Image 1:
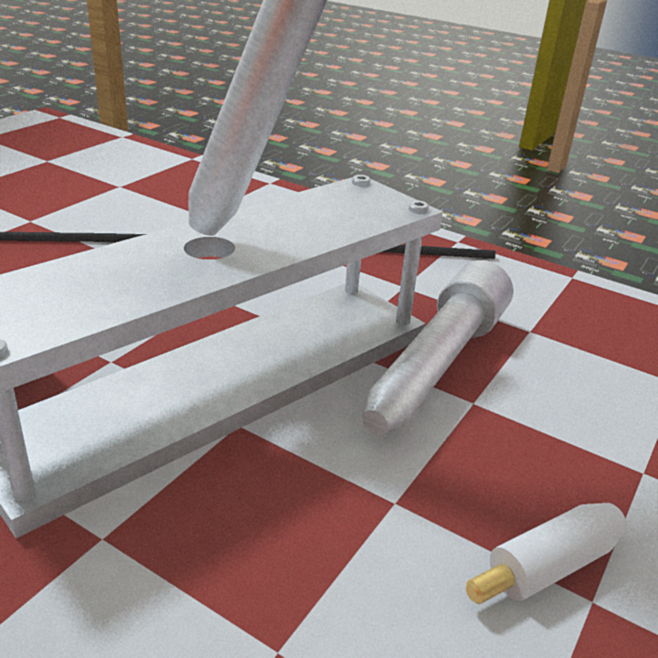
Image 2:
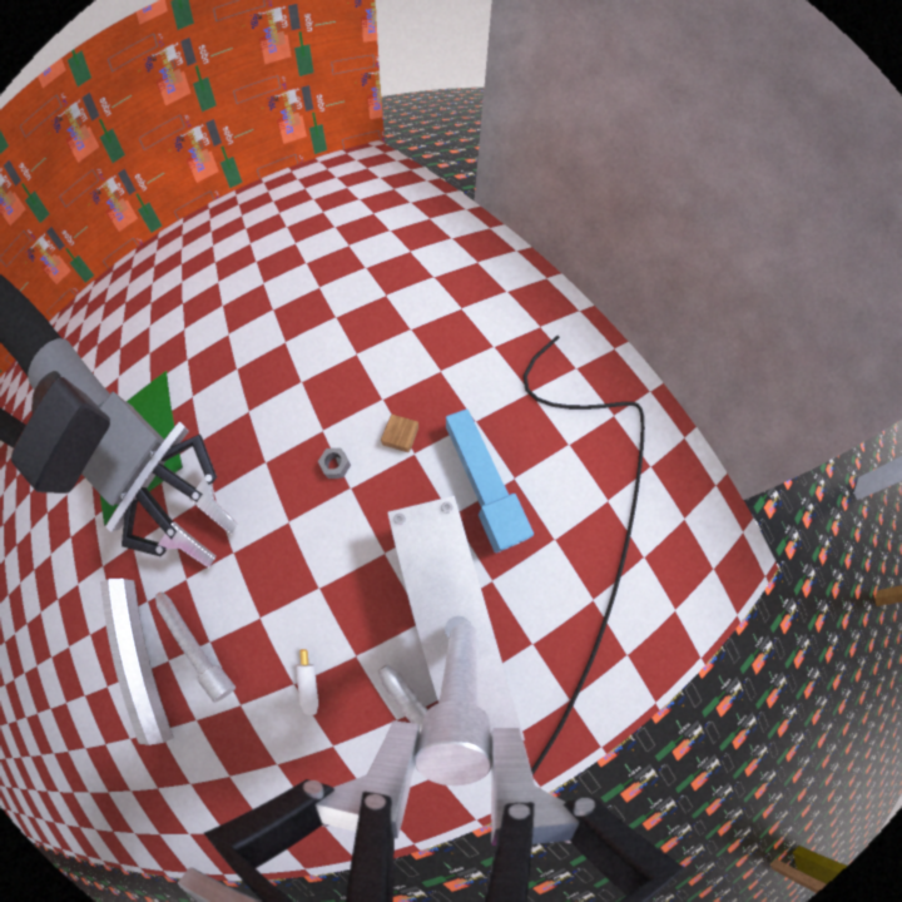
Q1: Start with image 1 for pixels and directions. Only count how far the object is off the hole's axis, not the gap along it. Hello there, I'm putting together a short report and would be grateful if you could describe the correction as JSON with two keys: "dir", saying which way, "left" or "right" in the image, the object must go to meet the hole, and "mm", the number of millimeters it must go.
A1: {"dir": "right", "mm": 2}
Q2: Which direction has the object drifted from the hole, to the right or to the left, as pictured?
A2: It has drifted to the left.
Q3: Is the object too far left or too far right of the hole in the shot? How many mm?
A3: Left, 2 mm
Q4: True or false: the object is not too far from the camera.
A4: False
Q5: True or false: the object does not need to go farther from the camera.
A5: True
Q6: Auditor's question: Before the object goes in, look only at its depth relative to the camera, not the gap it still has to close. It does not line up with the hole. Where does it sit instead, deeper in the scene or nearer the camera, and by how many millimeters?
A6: Deeper in the scene, 3 mm
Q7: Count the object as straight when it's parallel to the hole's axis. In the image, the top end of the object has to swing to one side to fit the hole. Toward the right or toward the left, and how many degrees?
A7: Toward the left, 22°
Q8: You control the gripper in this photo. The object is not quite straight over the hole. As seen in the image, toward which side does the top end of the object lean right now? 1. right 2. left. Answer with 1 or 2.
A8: 1
